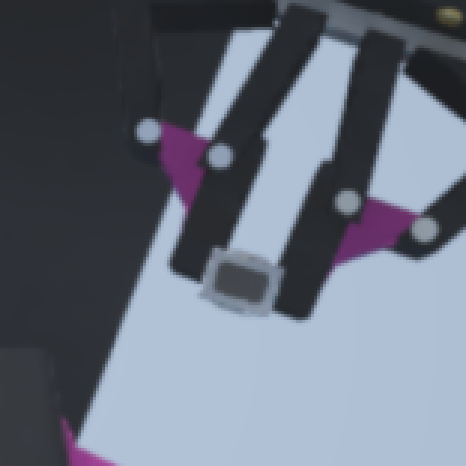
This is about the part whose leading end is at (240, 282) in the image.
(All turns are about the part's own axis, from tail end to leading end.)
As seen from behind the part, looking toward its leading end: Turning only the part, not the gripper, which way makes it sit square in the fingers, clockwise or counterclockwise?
Counterclockwise
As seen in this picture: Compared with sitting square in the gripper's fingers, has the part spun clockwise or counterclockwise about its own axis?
Counterclockwise
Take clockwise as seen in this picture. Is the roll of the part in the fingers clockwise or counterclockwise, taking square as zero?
Counterclockwise
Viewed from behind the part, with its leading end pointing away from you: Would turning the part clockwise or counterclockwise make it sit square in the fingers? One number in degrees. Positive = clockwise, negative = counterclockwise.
-4
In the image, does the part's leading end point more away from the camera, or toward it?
Toward
